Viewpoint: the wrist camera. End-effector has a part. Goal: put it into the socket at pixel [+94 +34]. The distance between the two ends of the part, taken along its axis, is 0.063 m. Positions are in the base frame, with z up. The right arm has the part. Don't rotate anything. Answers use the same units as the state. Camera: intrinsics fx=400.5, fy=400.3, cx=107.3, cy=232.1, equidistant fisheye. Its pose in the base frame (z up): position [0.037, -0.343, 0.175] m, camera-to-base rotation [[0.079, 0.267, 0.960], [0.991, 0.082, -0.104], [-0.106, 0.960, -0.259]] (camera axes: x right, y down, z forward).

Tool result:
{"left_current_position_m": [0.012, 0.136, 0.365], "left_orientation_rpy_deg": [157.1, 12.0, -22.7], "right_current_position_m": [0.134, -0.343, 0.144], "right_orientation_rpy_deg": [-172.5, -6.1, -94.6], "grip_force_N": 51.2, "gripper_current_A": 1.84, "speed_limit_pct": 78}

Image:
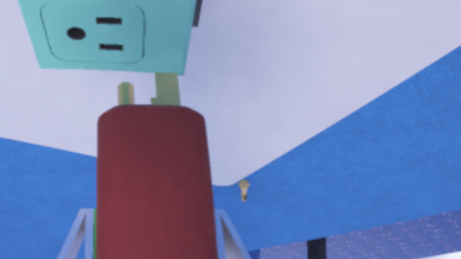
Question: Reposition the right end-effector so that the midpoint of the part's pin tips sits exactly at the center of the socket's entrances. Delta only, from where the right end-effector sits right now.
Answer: [-0.001, -0.018, -0.020]
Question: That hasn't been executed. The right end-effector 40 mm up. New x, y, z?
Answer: [0.134, -0.343, 0.184]
